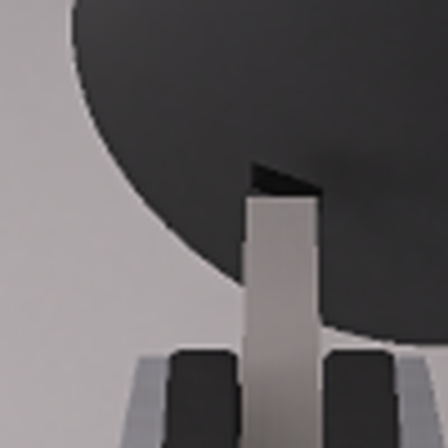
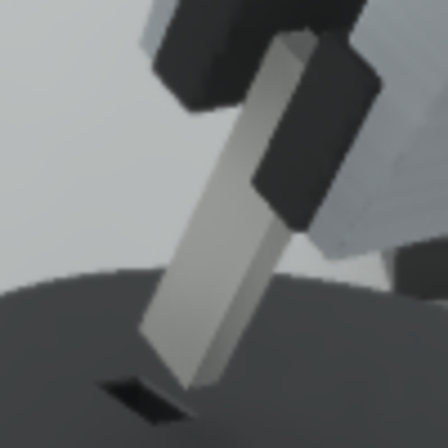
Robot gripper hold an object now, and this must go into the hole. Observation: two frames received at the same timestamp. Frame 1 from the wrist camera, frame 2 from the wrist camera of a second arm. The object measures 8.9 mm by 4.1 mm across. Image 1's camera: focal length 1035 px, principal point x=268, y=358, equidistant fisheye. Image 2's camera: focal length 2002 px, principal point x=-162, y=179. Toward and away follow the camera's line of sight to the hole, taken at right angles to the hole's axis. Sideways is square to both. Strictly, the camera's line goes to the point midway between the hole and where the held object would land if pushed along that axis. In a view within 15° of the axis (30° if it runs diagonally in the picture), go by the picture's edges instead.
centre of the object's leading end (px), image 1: x=280, y=206
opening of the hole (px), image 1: x=286, y=190
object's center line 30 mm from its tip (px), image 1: x=281, y=400
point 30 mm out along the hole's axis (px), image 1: x=183, y=348
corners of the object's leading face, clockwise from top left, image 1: x=246, y=196, x=315, y=196, x=314, y=217, x=247, y=217
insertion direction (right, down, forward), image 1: [0.42, -0.72, 0.55]
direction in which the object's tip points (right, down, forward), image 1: [0.00, -0.82, 0.57]
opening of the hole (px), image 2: x=146, y=399
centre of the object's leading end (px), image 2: x=177, y=355
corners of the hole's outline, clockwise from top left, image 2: x=100, y=384, x=139, y=377, x=194, y=415, x=153, y=422
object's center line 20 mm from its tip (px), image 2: x=246, y=216
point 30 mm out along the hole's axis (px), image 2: x=175, y=125
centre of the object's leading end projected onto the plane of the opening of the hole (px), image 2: x=172, y=401
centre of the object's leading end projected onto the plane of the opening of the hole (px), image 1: x=297, y=181

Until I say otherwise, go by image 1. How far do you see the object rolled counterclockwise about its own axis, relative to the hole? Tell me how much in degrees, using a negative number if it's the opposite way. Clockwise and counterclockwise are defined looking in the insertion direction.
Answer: 5

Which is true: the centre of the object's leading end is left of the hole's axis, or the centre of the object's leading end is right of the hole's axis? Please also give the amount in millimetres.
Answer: right, 1 mm

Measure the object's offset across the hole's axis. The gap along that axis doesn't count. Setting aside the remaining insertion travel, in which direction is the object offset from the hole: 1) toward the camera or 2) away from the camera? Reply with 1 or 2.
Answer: 1

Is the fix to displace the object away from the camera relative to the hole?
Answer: Yes
